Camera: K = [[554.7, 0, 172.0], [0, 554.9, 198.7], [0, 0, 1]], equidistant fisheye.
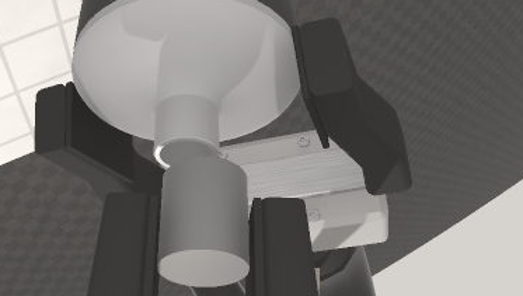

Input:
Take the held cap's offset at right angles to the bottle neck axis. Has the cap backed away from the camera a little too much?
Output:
Yes

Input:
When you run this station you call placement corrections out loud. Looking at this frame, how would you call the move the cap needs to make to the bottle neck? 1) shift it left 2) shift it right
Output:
1

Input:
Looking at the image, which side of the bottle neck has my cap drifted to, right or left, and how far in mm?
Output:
Right, 4 mm

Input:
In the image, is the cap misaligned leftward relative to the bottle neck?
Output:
No

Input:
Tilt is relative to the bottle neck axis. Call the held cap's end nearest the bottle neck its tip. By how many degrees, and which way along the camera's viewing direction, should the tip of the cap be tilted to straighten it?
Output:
4.5° toward the camera

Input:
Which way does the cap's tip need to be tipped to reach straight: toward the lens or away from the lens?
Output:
Toward the lens, by 4.5°.

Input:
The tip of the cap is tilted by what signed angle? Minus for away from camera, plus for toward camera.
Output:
-4.5°
